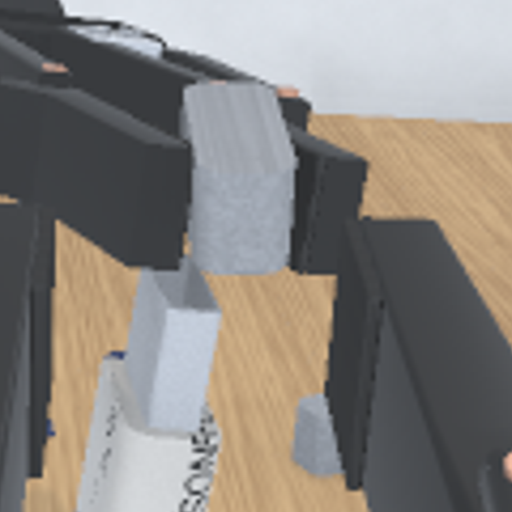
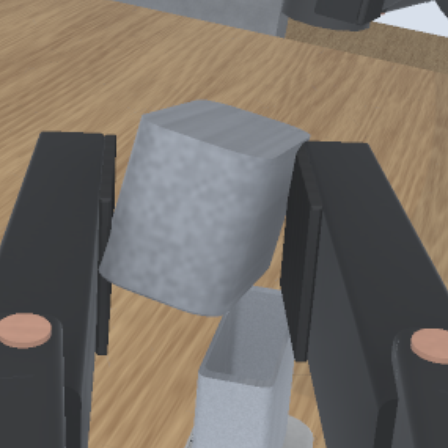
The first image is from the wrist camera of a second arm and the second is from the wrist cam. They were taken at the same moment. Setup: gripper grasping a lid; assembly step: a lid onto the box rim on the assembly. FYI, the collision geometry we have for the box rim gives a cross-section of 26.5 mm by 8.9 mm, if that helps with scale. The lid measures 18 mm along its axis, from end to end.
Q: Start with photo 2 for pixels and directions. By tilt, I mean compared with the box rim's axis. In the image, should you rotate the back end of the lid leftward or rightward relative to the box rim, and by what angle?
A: Leftward, 12°
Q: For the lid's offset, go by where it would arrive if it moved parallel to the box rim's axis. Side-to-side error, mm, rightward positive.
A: -8.4 mm
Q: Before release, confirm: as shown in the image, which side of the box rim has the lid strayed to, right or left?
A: Left
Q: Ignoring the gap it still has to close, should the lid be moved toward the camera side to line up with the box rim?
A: No
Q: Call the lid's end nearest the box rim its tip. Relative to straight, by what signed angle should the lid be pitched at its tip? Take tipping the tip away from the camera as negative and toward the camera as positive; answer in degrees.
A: -9°
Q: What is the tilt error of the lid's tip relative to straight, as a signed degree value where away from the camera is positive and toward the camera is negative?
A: -9°
